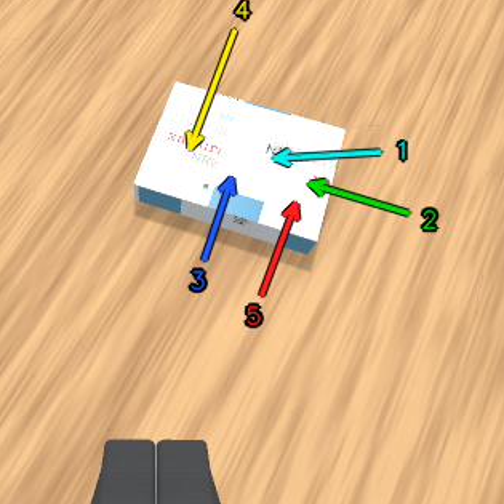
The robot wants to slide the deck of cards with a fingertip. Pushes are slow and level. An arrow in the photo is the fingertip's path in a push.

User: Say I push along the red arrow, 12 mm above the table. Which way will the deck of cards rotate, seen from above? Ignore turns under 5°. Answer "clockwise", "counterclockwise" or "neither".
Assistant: counterclockwise
